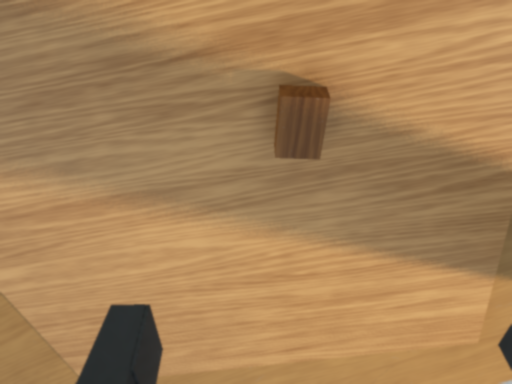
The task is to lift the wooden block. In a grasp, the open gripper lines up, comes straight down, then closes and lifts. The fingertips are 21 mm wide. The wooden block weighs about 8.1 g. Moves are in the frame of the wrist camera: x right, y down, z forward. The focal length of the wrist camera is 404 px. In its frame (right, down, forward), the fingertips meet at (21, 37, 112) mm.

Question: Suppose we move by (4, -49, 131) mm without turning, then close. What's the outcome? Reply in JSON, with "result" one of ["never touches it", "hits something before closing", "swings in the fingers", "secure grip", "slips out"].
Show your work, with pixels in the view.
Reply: Open fingertips: (216, 173) and (379, 170)
Their height above the table: 6 mm
Way in: clear.
Between the pads: nothing. They close 3 mm to the side of it.
Answer: {"result": "never touches it"}
